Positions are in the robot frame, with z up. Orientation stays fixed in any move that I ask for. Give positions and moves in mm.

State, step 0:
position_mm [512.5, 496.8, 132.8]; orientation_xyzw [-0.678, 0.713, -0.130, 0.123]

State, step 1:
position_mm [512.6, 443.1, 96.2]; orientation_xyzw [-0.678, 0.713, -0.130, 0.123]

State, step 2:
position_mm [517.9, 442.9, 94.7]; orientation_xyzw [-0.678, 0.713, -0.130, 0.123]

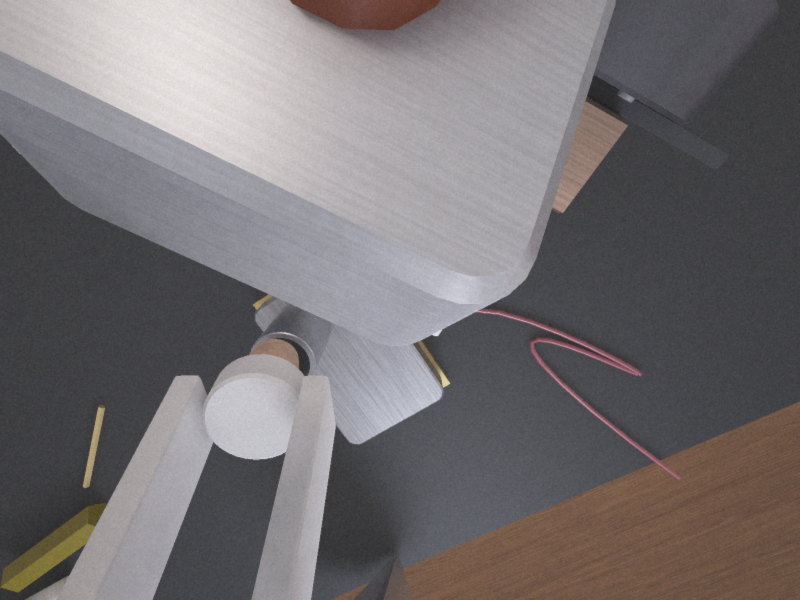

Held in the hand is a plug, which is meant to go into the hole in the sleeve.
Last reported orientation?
[-0.678, 0.713, -0.130, 0.123]
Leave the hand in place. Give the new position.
[517.9, 442.9, 94.7]
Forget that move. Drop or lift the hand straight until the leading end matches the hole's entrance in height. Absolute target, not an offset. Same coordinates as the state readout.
[517.9, 442.9, 85.7]
